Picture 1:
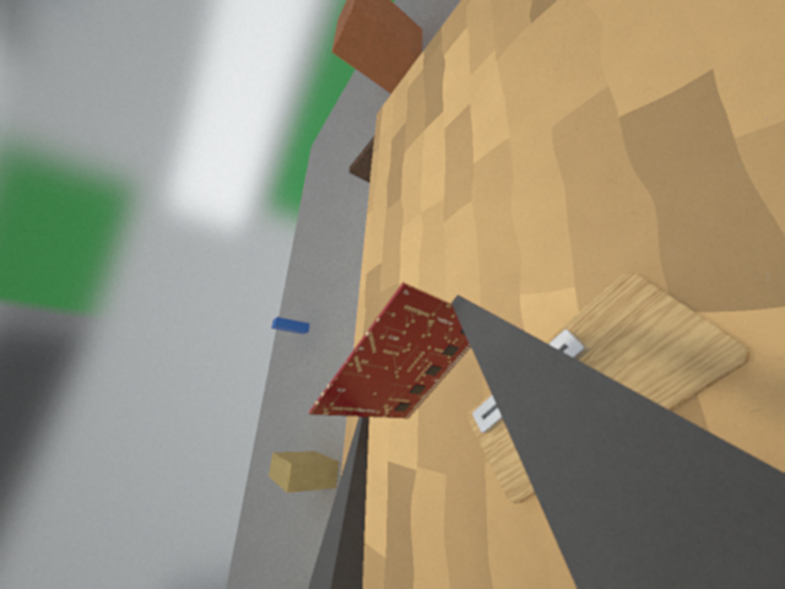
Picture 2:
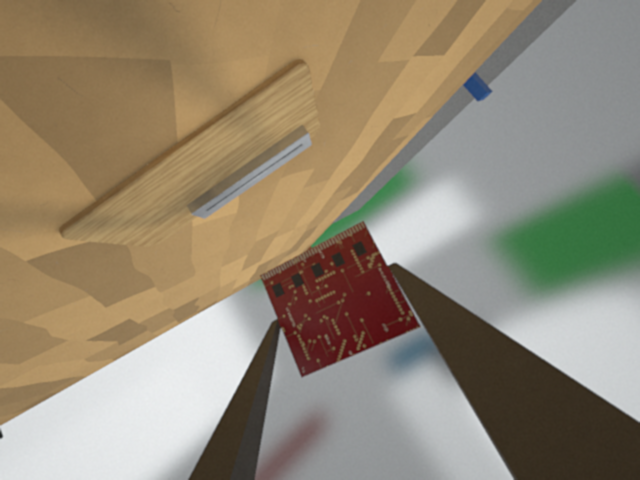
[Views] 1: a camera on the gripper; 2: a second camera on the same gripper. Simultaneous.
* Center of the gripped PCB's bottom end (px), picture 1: [447, 373]
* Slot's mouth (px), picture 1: [520, 385]
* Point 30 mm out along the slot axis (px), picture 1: [489, 380]
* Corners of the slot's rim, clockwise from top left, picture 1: [482, 415], [563, 345], [565, 348], [484, 418]
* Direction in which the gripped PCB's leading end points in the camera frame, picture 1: [0.73, 0.29, 0.62]
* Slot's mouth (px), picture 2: [254, 178]
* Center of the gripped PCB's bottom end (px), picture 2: [309, 249]
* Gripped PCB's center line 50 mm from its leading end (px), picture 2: [346, 327]
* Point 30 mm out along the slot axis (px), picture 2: [279, 216]
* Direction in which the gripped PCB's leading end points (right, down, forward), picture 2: [-0.42, -0.88, 0.22]
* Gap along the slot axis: 56.4 mm
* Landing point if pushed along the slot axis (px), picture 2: [262, 177]
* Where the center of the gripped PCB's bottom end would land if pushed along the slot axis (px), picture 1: [511, 382]

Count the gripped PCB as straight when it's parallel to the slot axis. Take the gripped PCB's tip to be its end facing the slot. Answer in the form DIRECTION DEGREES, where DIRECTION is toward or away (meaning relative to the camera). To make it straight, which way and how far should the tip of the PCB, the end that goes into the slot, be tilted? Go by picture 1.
toward 9

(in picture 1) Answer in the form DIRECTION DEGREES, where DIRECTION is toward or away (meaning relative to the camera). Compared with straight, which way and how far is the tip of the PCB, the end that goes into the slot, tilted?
away 9

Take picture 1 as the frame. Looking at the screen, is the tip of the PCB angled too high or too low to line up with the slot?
Too low

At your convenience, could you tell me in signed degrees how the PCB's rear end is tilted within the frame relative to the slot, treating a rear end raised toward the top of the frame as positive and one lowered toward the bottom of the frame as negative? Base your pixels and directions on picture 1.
+2°

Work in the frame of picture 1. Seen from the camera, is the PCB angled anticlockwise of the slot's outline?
Yes

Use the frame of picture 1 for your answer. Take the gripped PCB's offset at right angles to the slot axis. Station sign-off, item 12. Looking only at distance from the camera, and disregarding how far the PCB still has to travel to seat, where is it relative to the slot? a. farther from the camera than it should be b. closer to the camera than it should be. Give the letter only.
a

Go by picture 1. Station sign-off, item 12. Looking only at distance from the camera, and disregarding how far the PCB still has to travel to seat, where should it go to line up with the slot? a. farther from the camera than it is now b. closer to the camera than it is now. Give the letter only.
b

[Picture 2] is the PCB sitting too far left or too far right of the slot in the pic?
too far right
